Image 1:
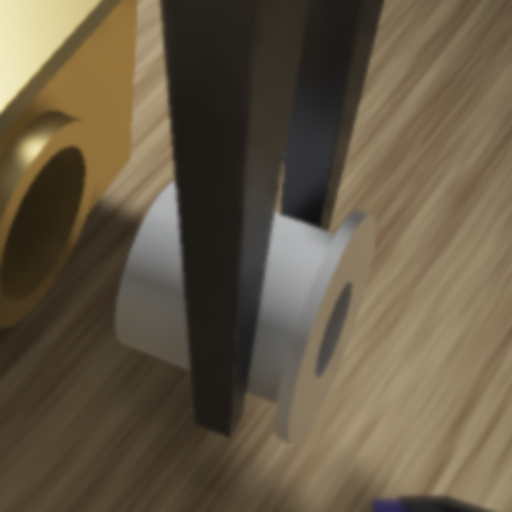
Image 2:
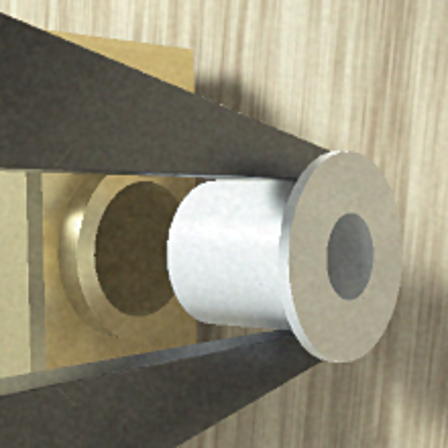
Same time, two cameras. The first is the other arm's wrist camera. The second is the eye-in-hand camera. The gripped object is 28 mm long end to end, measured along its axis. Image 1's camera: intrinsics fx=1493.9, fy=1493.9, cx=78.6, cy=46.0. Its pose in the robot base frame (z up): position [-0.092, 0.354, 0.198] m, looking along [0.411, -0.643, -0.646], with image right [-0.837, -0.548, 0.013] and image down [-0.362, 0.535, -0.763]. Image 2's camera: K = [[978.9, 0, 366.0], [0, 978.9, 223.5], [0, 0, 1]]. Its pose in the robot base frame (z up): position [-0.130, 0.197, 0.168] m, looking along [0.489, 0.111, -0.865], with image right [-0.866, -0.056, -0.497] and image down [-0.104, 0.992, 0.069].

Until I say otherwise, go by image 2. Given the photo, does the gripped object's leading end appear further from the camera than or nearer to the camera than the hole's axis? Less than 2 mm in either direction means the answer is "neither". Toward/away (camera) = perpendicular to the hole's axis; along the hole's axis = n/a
neither

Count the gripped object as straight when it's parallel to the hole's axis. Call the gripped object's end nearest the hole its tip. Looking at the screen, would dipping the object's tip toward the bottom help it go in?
No

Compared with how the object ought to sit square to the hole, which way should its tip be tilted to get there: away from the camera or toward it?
Toward it

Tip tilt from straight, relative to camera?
2° away from the camera.
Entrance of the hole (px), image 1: x=44, y=224
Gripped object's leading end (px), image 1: x=153, y=261
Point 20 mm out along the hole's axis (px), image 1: x=160, y=274
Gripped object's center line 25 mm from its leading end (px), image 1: x=312, y=321
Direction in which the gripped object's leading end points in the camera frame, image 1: [-0.89, -0.29, 0.37]
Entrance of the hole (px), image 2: x=144, y=248
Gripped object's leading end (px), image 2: x=217, y=252
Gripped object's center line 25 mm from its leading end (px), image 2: x=334, y=256
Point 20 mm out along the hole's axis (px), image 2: x=229, y=255
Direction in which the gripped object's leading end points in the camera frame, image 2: [-0.85, -0.01, 0.52]
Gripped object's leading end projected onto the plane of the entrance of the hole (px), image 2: x=139, y=246
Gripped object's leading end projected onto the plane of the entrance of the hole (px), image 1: x=46, y=215

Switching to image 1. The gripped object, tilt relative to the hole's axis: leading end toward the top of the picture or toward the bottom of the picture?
Down
